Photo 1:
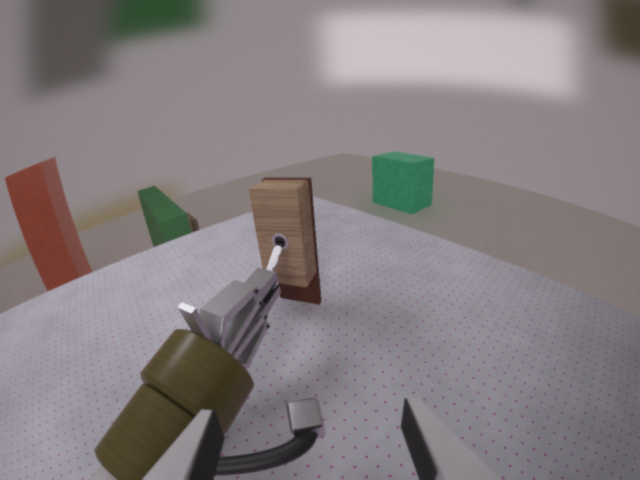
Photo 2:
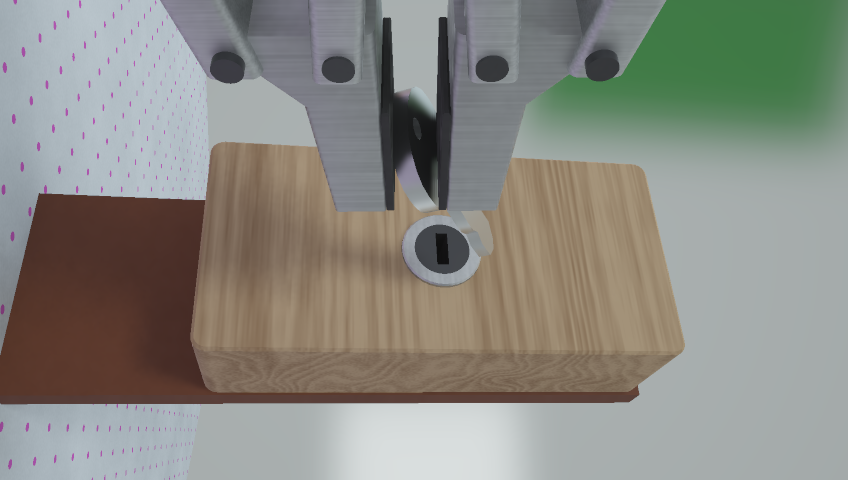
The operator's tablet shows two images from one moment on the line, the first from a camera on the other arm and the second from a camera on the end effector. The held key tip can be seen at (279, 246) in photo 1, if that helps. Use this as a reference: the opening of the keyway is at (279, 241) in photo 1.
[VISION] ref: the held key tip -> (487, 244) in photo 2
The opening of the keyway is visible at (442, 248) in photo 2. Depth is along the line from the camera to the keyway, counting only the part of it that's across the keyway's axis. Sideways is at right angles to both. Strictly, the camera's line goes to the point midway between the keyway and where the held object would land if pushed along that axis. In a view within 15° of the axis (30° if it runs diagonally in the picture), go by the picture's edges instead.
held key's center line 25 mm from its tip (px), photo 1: (271, 266)
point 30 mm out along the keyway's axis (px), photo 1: (268, 254)
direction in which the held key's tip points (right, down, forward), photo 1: [0.24, -0.84, 0.49]
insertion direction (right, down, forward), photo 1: [0.32, -0.45, 0.84]
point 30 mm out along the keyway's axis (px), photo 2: (466, 187)
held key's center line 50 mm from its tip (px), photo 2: (404, 126)
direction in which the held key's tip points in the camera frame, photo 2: [0.37, 0.43, 0.82]
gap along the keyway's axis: 21 mm
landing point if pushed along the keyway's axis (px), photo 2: (468, 283)
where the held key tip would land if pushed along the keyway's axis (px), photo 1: (287, 237)
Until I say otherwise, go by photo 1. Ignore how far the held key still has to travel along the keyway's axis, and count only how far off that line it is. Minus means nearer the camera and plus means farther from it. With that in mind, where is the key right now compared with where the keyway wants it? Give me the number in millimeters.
-12 mm
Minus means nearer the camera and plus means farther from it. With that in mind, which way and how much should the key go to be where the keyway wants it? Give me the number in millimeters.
+12 mm
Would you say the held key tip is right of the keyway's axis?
yes
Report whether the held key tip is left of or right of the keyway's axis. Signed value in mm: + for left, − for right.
-3
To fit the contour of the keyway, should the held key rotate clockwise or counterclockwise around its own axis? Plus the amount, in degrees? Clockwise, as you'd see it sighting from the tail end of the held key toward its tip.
counterclockwise, 2.4°
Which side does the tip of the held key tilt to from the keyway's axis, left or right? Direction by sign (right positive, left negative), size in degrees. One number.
-21.0
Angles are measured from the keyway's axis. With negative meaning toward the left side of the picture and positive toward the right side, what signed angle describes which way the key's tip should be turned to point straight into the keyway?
+21.0°
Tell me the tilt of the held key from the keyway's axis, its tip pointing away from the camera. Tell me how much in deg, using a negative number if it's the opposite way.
-23.4
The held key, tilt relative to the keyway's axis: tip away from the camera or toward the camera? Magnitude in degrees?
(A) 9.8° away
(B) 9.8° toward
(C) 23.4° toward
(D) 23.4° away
C
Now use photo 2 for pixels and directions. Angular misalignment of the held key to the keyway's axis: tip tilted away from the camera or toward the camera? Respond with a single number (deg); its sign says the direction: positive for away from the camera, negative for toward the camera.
14.2
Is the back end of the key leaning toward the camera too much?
Yes
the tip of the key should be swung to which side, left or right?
left
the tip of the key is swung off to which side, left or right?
right
